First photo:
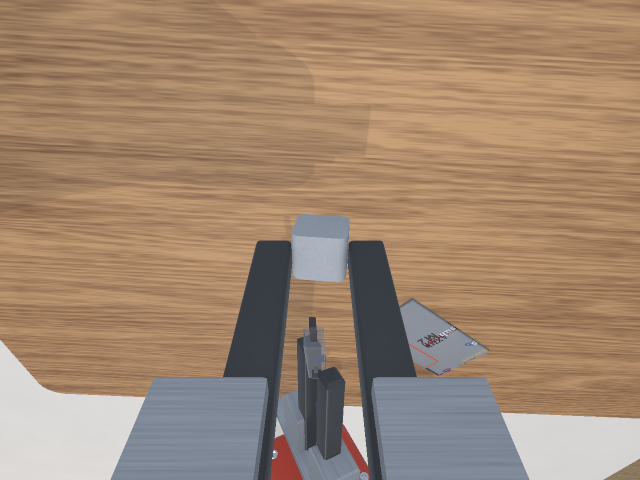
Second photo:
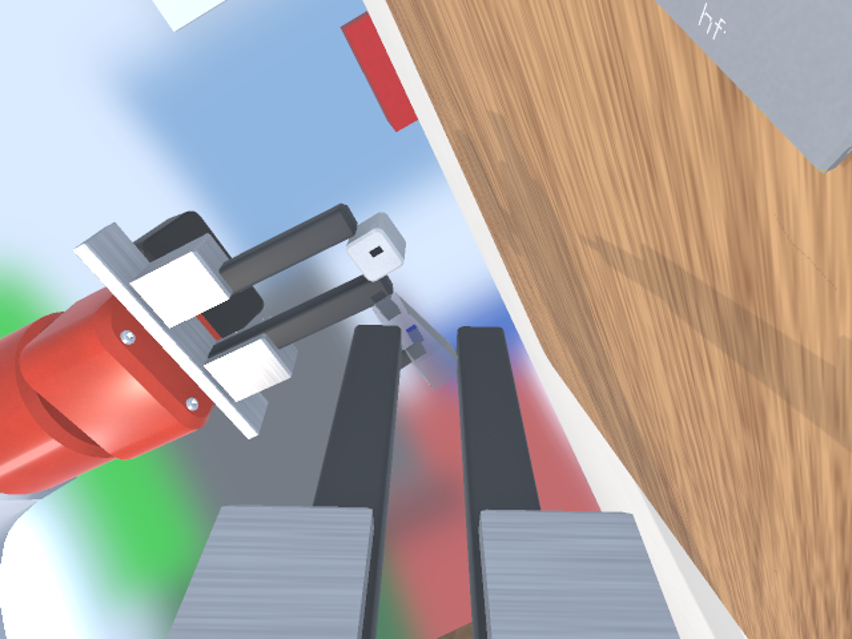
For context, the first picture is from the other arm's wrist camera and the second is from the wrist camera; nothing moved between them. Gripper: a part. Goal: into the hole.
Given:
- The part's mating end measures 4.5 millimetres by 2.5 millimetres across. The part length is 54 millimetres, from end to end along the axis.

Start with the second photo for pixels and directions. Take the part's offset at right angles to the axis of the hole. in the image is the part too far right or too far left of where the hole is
too far right
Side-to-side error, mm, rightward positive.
3 mm
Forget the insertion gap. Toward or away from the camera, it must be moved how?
Toward the camera
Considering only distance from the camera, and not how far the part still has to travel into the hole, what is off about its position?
It is too far from the camera
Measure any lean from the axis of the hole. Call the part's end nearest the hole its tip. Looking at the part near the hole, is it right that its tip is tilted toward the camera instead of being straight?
No
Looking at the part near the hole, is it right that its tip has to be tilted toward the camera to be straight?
Yes
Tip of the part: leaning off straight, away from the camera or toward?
Away
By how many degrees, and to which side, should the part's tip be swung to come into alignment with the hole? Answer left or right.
18 degrees, right
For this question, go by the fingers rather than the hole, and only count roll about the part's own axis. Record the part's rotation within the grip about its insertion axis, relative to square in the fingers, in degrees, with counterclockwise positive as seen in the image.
+28°
